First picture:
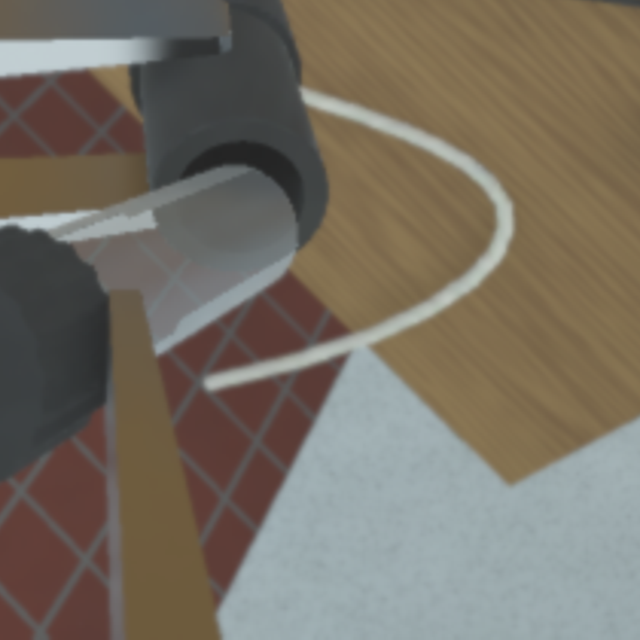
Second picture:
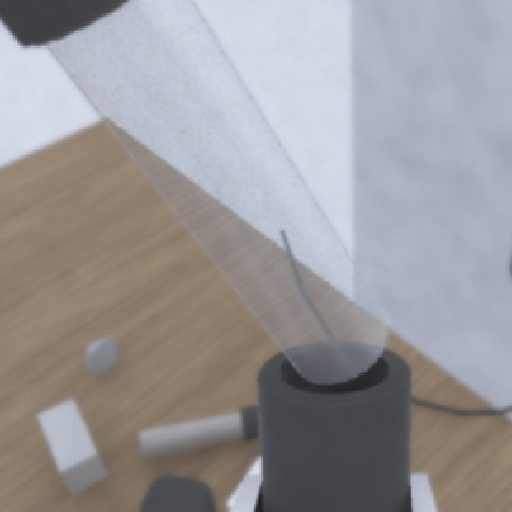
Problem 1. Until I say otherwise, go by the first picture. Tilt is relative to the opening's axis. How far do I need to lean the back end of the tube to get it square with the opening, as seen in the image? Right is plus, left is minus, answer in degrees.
21°
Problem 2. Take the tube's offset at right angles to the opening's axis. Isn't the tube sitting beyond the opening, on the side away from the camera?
Yes
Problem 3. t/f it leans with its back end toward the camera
true
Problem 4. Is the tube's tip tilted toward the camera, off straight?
No.
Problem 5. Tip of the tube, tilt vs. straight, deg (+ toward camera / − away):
-28°
